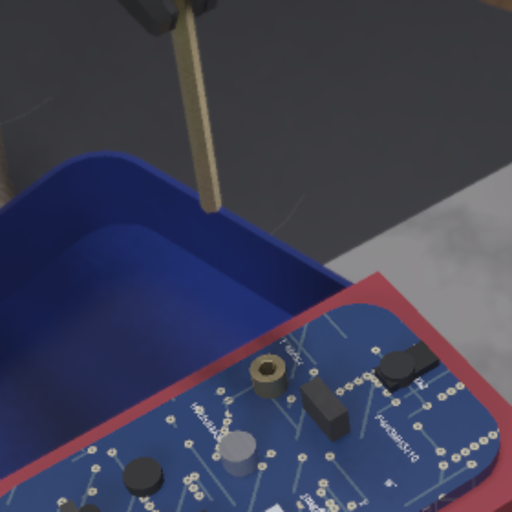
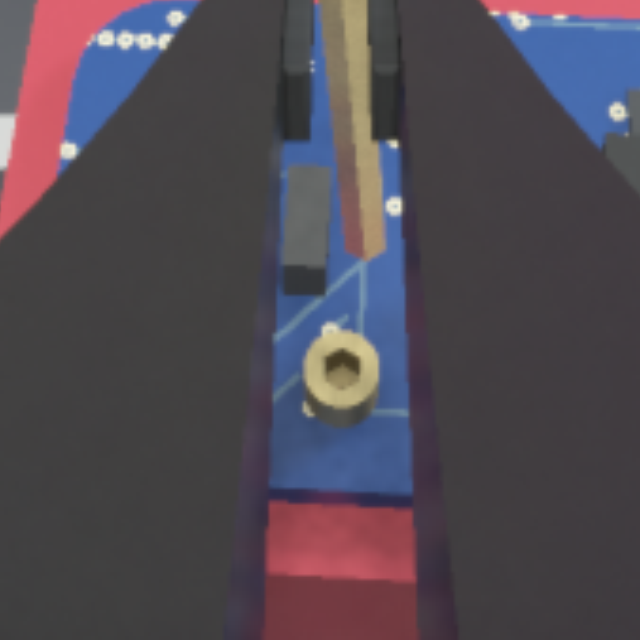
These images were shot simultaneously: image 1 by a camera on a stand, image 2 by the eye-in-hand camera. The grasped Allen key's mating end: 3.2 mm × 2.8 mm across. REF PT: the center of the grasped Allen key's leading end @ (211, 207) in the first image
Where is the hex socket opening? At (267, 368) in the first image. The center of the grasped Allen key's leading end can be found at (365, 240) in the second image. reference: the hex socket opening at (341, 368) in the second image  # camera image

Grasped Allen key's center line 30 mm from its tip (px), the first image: (184, 41)
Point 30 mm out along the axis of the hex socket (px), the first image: (244, 251)
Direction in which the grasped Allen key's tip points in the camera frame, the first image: [0.04, 0.59, 0.80]
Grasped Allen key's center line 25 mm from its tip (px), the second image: (349, 62)
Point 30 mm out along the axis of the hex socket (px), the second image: (341, 212)
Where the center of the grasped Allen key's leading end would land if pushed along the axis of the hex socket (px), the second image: (361, 431)
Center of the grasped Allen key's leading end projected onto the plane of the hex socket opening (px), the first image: (244, 355)
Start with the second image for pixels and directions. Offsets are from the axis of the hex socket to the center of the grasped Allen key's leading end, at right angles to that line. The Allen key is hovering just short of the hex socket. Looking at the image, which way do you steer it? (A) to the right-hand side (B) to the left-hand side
B
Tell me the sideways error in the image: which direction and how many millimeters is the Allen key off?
Right, 1.7 mm
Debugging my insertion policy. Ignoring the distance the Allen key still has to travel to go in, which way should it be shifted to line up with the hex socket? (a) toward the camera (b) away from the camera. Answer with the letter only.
b
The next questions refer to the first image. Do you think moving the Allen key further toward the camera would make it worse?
No
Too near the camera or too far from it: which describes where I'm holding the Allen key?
Too far from it.
